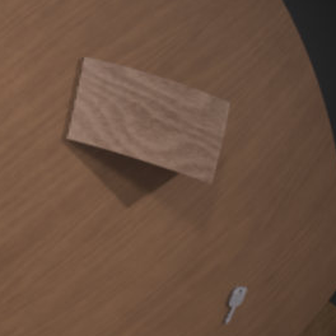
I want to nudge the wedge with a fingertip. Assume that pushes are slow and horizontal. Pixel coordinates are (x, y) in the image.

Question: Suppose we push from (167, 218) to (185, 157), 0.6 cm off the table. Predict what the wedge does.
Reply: It slides, and turns counterclockwise by about 20° (seen from above).
